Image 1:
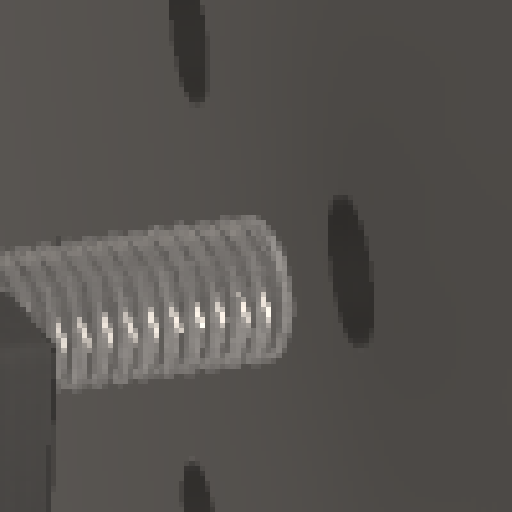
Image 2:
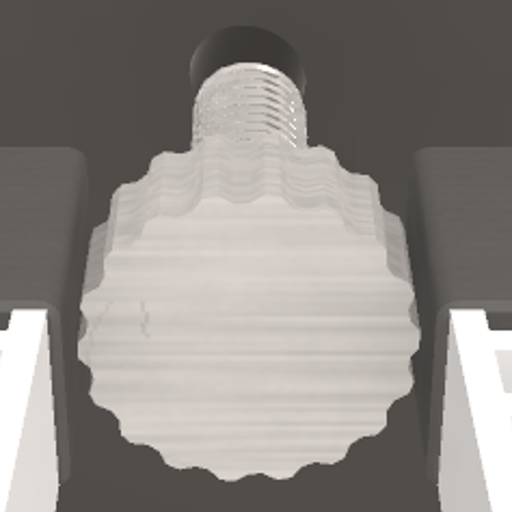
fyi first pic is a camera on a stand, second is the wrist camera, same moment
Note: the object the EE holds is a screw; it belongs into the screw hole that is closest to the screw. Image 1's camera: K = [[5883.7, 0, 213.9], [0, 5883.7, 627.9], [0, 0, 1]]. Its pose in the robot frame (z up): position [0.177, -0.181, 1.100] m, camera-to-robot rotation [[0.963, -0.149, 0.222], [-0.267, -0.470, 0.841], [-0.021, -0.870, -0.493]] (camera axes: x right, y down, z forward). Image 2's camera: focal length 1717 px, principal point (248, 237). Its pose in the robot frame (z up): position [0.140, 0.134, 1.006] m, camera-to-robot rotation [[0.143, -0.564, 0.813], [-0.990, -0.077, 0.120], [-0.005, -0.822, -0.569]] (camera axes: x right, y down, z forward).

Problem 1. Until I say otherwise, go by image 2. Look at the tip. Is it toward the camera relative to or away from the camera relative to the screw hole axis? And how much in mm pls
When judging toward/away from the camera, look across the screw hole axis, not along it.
0.4 mm toward

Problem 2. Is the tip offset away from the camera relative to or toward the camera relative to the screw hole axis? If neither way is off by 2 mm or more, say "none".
none

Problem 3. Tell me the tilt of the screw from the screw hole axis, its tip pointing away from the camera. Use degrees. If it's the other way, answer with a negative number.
6

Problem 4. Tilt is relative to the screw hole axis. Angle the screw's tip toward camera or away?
toward

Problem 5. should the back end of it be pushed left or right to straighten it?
left

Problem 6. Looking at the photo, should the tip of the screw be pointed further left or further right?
It should be pointed further right.

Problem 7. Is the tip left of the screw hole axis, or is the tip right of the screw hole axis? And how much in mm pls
1.0 mm right
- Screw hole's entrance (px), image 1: (350, 270)
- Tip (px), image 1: (264, 287)
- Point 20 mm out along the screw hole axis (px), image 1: (56, 312)
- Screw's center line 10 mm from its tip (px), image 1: (124, 307)
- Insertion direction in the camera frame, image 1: [0.96, -0.15, 0.22]
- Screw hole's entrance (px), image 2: (247, 77)
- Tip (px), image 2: (249, 111)
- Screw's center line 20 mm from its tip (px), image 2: (249, 225)
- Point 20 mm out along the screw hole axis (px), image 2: (212, 198)
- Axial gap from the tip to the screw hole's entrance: 6.2 mm
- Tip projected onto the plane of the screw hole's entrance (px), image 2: (258, 76)
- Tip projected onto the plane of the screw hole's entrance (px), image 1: (355, 275)

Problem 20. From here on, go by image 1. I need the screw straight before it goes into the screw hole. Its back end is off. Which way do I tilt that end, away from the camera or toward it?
Away from the camera.
